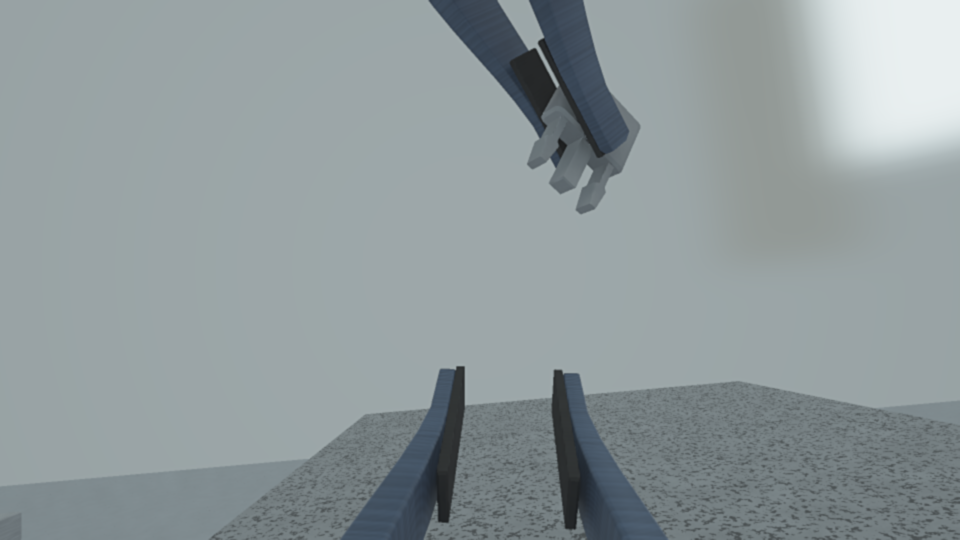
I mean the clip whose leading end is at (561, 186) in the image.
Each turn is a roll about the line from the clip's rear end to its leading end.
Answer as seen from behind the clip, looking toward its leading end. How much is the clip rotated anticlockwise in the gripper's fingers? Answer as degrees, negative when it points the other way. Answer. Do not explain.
-4
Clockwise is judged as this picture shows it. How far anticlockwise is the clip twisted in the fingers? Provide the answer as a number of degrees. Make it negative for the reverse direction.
4
